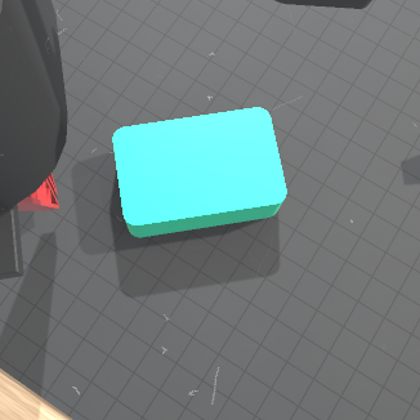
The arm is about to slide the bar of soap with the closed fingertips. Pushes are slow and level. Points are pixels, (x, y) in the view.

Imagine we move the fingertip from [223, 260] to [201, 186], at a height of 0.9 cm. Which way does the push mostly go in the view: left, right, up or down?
up

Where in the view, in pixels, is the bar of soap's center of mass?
[197, 173]

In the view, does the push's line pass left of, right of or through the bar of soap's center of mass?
Through it

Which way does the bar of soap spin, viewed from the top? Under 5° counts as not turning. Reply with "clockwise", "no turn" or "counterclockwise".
no turn
